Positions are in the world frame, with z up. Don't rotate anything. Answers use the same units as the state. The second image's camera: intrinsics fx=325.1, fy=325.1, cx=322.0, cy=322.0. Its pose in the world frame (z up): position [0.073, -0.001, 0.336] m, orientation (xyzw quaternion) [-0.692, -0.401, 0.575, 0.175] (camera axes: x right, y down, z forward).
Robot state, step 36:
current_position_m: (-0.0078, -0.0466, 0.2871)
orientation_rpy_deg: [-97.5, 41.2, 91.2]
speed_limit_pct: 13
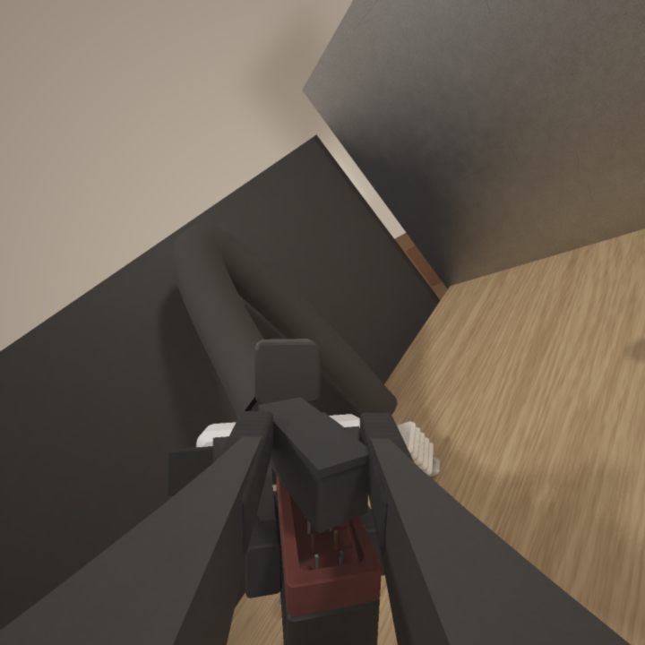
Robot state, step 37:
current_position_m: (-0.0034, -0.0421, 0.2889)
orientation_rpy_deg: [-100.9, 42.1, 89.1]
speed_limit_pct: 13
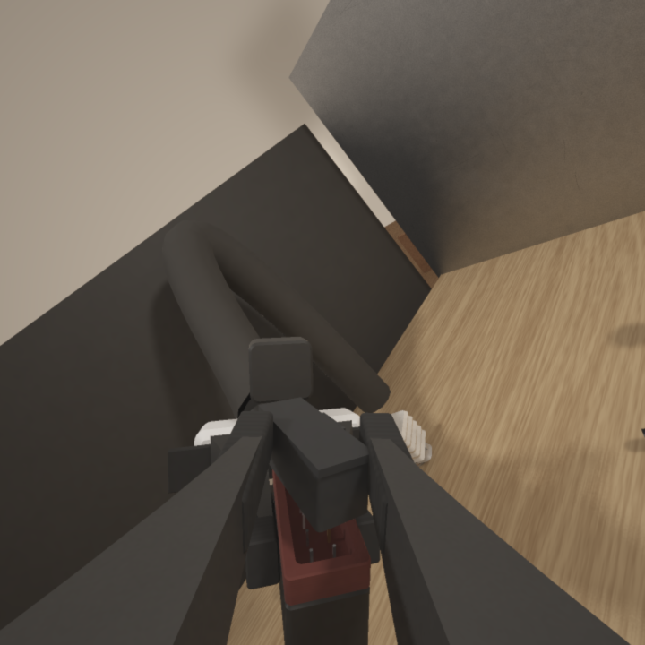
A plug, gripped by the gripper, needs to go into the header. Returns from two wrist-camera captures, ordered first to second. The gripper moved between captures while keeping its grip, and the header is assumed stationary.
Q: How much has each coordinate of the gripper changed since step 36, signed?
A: (0.0044, 0.0045, 0.0018)

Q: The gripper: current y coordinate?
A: -0.0421
